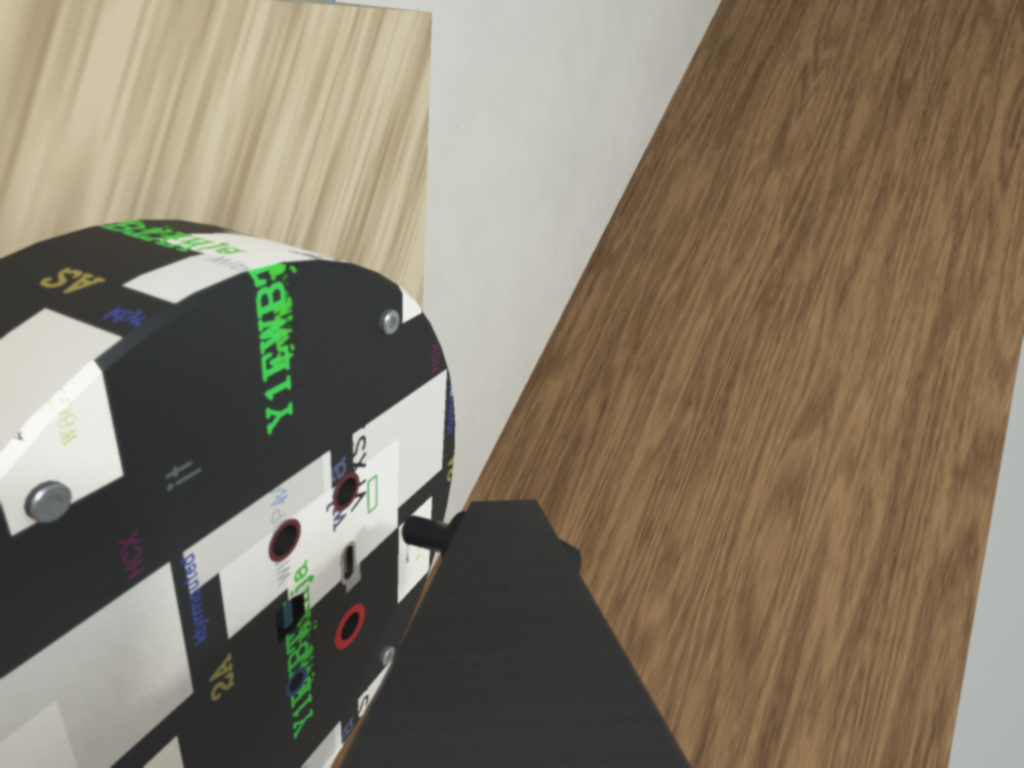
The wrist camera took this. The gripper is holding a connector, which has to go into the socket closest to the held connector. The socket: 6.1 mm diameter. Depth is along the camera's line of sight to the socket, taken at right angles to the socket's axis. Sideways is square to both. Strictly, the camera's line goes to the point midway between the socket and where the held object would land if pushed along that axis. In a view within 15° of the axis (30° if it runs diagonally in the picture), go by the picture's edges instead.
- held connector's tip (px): [407, 528]
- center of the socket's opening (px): [346, 491]
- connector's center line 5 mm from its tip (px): [429, 534]
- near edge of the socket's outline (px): [339, 488]
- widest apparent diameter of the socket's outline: 31 px
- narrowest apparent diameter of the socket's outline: 16 px
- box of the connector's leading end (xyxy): [401, 518, 413, 538]
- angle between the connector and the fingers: 62 degrees
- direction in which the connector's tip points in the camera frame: [-0.89, -0.12, 0.44]
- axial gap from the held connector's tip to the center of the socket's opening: 16.7 mm
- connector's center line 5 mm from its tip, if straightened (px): [429, 538]
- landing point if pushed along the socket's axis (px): [336, 498]
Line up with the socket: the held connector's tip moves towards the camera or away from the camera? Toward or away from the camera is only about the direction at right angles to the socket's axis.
away
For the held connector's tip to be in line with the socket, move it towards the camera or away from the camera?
away
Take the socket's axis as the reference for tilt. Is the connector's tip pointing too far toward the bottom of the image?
Yes
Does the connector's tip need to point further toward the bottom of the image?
No
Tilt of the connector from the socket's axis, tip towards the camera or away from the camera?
away
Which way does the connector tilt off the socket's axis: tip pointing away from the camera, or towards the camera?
away
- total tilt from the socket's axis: 10 degrees
